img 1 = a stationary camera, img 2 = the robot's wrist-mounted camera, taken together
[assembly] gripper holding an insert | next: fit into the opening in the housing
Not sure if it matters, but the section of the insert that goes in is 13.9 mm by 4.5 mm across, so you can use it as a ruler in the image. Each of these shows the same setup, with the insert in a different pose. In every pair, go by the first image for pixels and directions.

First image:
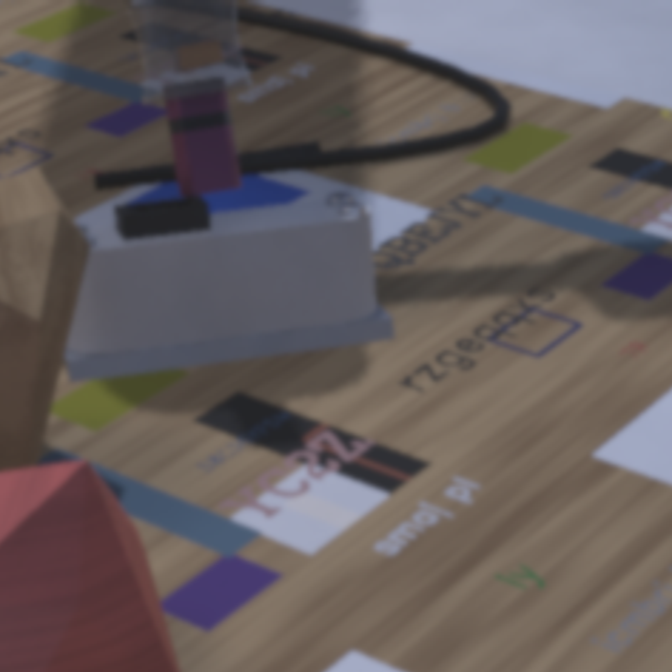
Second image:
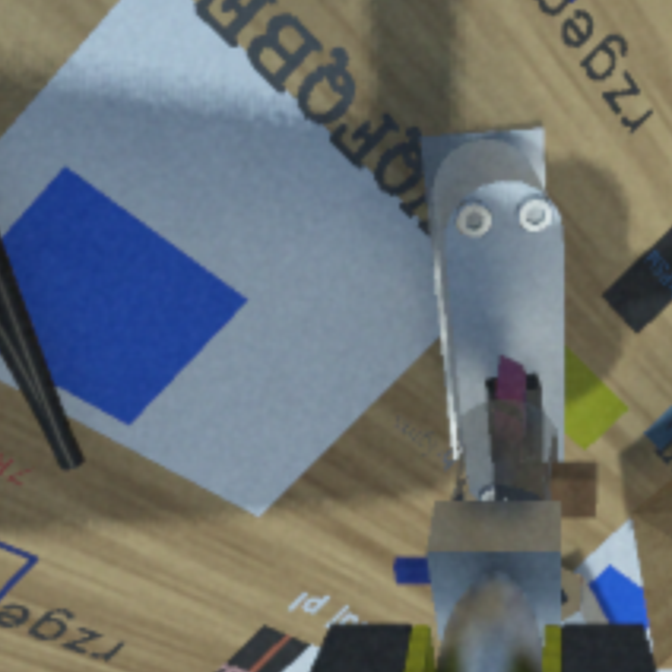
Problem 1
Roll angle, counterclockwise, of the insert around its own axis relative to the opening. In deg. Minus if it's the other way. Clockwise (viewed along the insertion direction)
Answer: 0
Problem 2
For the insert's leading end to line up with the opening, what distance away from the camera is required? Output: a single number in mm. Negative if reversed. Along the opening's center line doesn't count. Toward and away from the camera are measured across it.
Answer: -3
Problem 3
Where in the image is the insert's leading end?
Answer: (213, 192)
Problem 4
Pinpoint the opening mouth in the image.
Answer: (161, 205)
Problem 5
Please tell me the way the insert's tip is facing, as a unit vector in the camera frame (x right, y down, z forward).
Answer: [0.15, 0.95, 0.26]

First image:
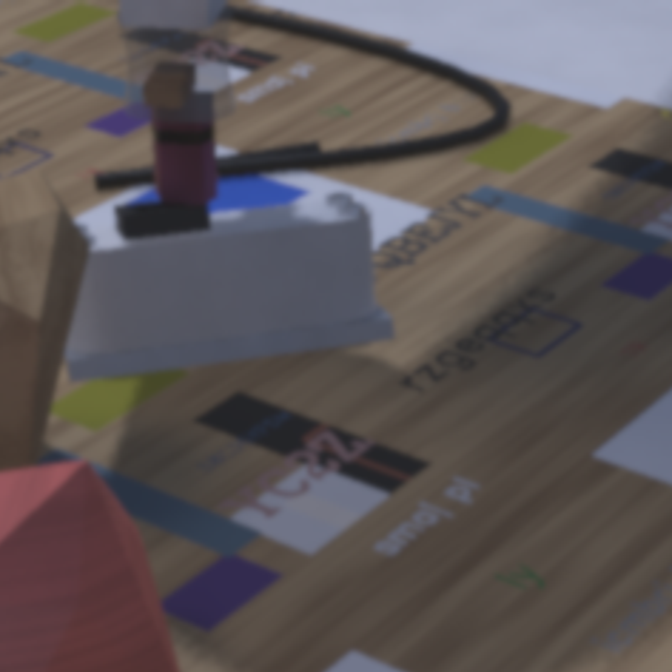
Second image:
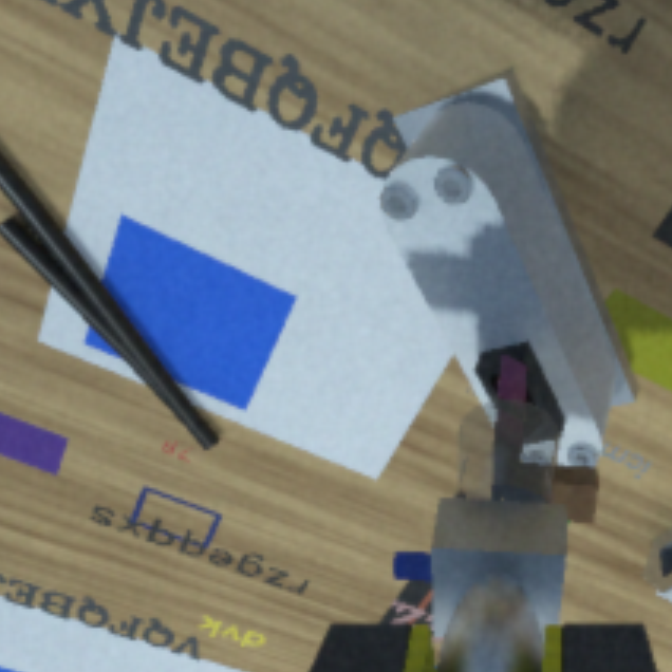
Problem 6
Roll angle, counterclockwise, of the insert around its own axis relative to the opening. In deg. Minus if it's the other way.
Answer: -25
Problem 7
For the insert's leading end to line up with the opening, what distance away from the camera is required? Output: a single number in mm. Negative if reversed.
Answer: 0
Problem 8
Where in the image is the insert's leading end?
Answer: (184, 200)
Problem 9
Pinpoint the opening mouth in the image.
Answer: (161, 205)
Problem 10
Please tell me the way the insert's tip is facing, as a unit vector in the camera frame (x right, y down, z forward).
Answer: [0.02, 0.80, 0.59]
